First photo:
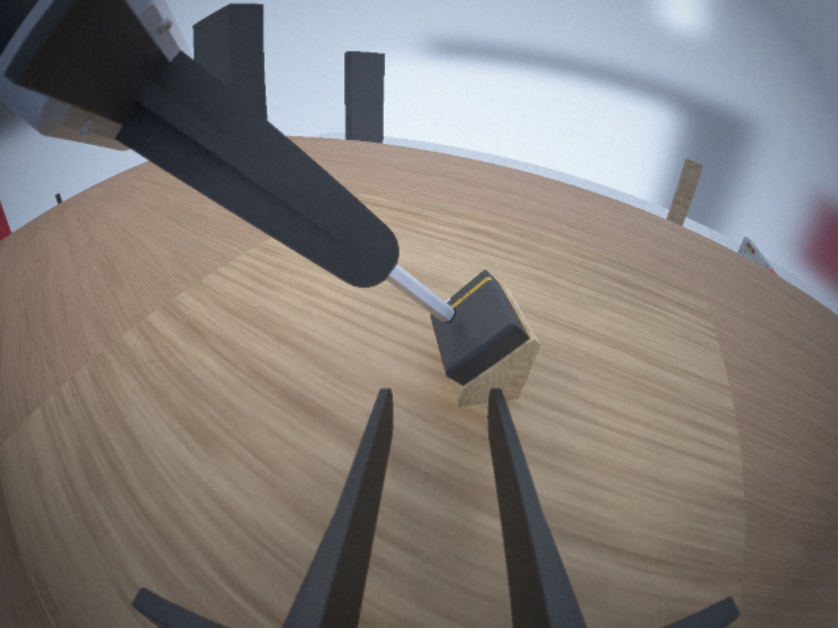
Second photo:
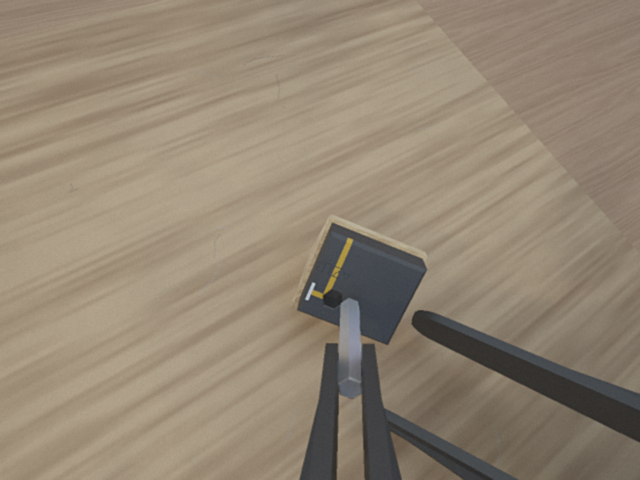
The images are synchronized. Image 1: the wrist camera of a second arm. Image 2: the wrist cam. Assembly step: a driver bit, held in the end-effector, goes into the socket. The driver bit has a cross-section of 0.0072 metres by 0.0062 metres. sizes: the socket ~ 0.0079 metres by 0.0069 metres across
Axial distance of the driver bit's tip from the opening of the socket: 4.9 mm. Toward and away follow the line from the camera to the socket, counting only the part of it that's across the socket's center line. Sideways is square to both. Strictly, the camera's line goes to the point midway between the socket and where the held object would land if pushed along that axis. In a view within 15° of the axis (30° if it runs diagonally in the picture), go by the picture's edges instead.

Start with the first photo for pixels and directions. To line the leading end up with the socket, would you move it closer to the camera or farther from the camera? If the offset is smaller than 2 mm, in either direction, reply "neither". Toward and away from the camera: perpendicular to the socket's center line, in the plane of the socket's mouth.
Farther
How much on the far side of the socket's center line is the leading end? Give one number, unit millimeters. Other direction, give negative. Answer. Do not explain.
-6.4
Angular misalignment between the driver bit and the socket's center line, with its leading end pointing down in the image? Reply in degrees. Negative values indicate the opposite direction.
0.0
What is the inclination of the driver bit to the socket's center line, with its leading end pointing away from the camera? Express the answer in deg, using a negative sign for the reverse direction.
0.0
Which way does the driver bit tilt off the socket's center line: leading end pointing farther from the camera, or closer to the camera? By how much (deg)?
0.0°
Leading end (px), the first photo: (448,315)
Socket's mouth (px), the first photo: (448,315)
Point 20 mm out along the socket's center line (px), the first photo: (417,291)
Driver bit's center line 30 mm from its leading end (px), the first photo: (396,275)
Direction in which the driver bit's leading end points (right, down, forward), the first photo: [0.68, 0.49, 0.54]
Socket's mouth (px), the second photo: (332,299)
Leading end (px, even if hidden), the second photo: (350,306)
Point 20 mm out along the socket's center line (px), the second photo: (330,326)
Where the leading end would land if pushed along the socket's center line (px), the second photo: (350,300)
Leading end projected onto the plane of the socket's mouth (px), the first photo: (455,321)
